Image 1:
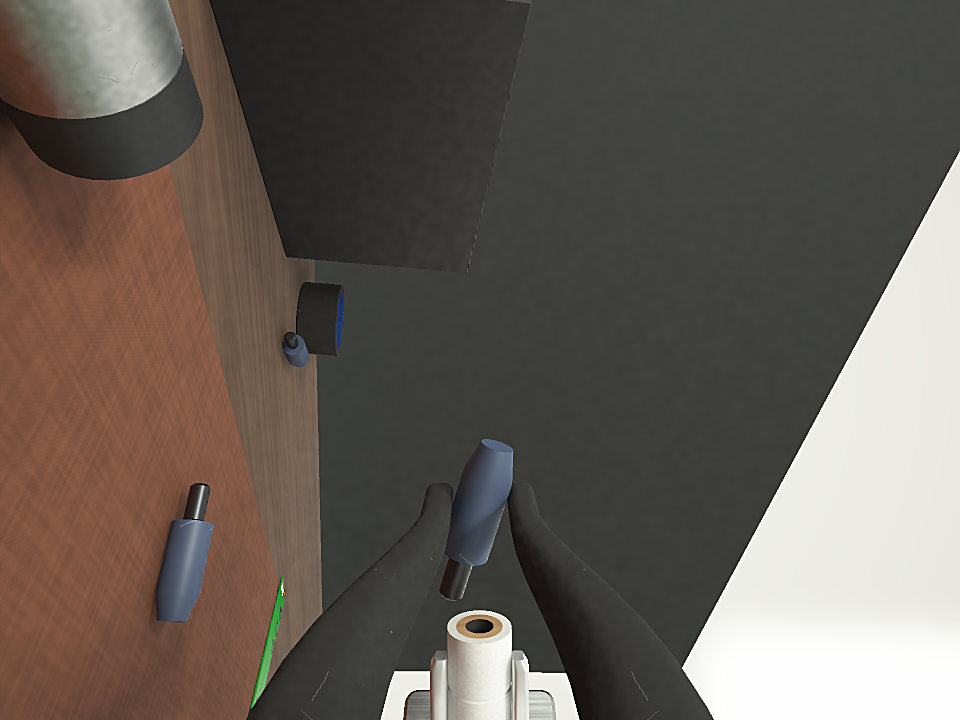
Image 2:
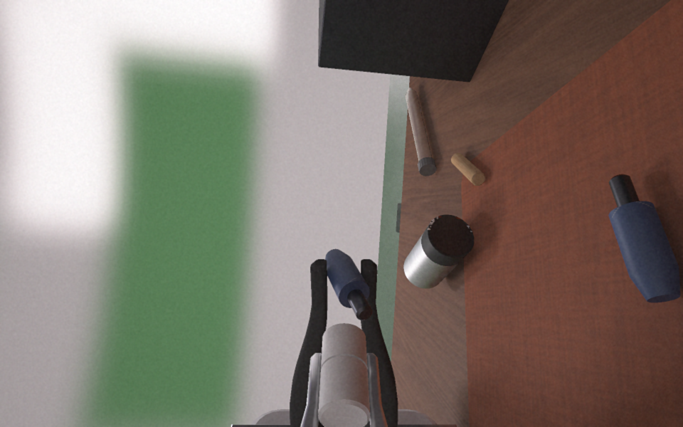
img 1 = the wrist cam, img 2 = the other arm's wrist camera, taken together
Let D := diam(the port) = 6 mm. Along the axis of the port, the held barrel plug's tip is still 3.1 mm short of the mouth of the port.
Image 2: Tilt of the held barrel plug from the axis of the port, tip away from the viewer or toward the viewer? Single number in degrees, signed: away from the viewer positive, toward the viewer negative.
-4
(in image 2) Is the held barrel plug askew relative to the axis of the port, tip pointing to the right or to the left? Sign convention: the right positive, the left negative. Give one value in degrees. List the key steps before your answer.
Tip at x=365, y=314
30 mm back along its center line: x=338, y=265
If it were straight, that would be at x=361, y=258
The difference has a component of 23.4 px to the left
At about 2.68 px/mm, that's 23.4 / 2.68 = 8.7 mm
Its tail end leans asin(8.7 / 30) = 17° that way, so its tip points to the right
So: 17
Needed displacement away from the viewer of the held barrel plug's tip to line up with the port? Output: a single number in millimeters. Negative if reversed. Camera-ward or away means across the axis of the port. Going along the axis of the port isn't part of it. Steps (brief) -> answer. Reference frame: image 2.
Image 2: tip at x=365, y=314, port at x=344, y=339
Image 1: tip at x=449, y=595, port at x=479, y=626
Let g be the gap along the axis, d the offset away from image 2's camera, and s the offset to the right in image 2
s ≈ 6.8 mm
In image 2 it looks 7.3 mm out along the axis: 0.72 g - 0.69 d + 0.02 s = 7.3
In image 1 it looks 6.2 mm out along the axis: 0.88 g - 0.48 d + 0.02 s = 6.2
Solving: g = 2.8 mm, d = -7.4 mm
So: 7.4
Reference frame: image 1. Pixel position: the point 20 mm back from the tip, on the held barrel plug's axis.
x=475, y=514
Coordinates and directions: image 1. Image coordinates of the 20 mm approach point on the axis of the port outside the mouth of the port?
x=479, y=534
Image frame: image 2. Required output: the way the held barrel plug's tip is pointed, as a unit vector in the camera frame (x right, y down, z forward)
[0.29, 0.42, -0.86]
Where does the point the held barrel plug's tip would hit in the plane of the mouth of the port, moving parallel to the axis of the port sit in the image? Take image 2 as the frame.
x=365, y=322
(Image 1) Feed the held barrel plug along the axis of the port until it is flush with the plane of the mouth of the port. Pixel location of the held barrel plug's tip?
x=449, y=609
